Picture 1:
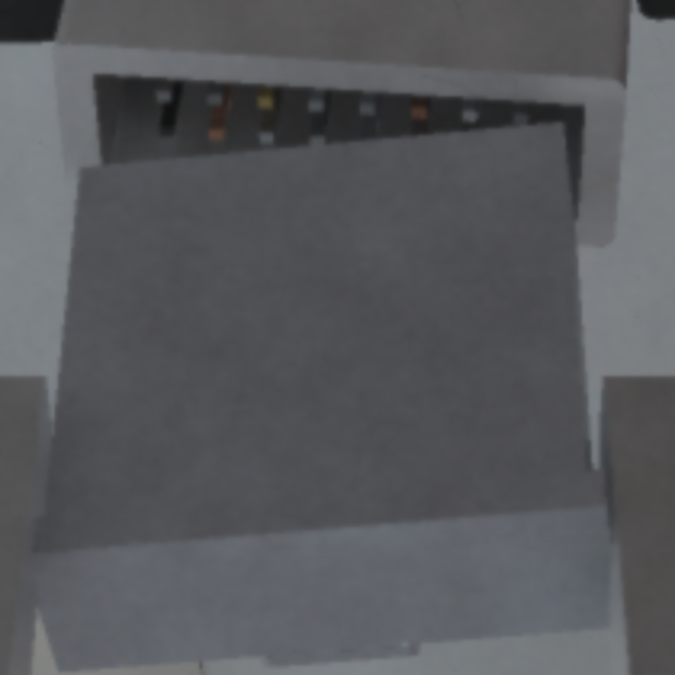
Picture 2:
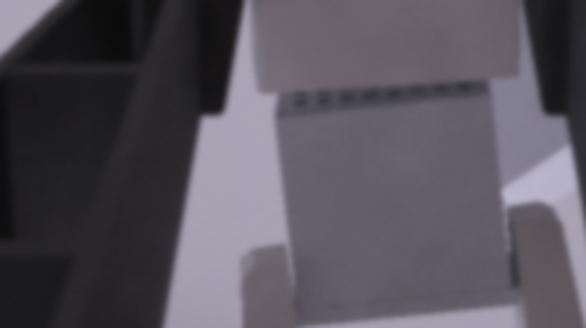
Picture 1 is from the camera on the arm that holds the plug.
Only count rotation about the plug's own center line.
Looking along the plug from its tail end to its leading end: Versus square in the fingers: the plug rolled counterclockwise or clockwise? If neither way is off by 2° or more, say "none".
counterclockwise
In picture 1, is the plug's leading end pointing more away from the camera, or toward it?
away
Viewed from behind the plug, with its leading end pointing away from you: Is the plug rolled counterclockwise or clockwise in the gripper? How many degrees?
7.3° counterclockwise
